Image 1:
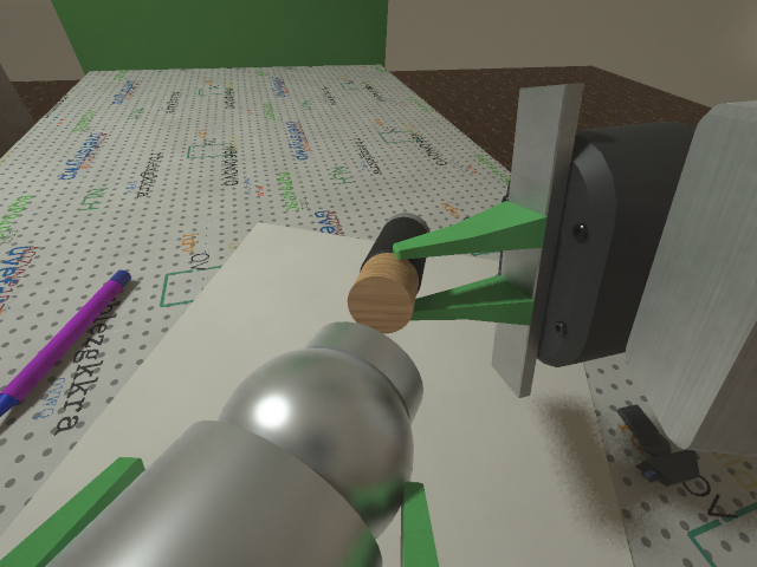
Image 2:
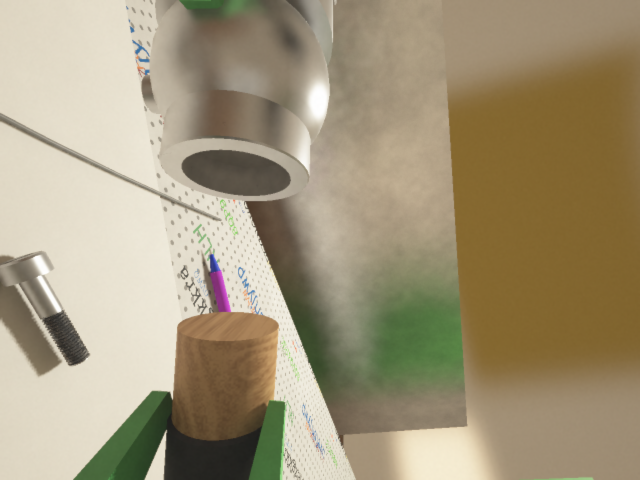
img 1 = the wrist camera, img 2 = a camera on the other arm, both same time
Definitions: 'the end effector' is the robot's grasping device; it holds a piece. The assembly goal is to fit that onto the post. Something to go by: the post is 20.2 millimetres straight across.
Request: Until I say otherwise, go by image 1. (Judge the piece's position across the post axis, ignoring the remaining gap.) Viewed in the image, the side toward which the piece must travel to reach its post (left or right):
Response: Left
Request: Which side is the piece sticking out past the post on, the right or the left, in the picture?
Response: right
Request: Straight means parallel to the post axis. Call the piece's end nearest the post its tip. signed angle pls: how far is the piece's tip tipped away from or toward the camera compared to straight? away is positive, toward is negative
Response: -8°
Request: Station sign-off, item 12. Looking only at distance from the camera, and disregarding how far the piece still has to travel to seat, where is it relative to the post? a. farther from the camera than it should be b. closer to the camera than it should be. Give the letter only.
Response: b
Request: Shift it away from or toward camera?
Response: Away
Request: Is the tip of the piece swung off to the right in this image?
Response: Yes.
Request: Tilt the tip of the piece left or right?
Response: Left
